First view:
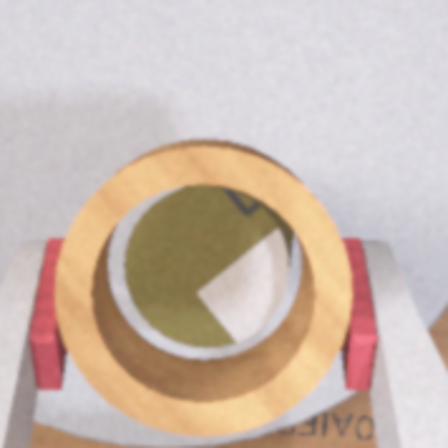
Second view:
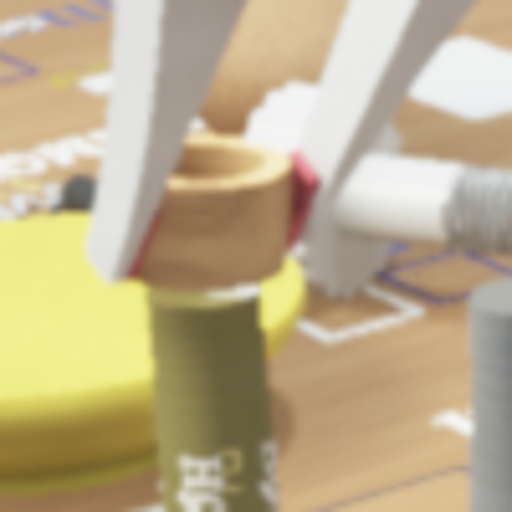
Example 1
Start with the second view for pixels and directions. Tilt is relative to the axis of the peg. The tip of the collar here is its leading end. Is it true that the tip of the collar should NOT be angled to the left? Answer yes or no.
yes
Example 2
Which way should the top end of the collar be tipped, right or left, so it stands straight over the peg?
It should be tipped left.
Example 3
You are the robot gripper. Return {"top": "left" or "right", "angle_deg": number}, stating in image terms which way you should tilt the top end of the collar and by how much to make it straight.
{"top": "left", "angle_deg": 5}
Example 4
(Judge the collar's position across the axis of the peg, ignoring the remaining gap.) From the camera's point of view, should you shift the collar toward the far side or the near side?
The near side
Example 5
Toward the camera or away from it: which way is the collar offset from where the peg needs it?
Away
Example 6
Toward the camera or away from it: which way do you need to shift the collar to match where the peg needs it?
Toward
